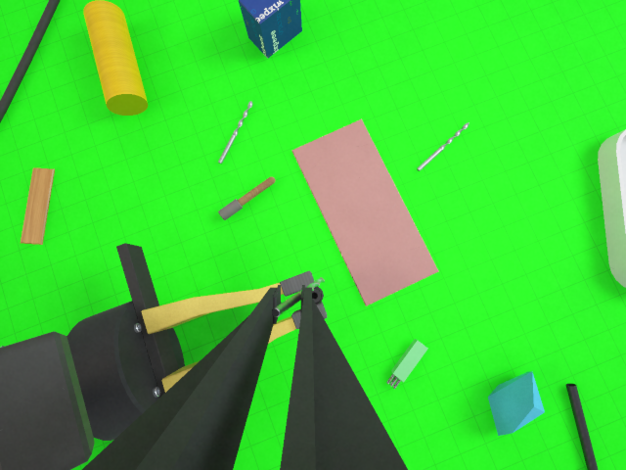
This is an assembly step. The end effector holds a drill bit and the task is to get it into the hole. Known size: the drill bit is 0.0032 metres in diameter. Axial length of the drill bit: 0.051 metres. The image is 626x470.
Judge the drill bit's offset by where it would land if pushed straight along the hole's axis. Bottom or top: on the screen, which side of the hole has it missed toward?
top

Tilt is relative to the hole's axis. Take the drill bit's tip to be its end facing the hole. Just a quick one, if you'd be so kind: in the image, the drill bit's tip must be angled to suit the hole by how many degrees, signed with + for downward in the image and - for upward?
+13°

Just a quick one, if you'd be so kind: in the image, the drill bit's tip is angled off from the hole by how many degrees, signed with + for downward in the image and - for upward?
-13°

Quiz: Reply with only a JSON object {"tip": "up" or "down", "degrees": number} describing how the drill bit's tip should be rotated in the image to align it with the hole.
{"tip": "down", "degrees": 13}

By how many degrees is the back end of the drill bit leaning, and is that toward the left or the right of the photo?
18°, toward the left.

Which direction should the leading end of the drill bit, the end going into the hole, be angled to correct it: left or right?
left

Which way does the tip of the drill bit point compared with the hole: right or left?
Right

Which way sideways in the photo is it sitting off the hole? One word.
right

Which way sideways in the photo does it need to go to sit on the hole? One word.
left
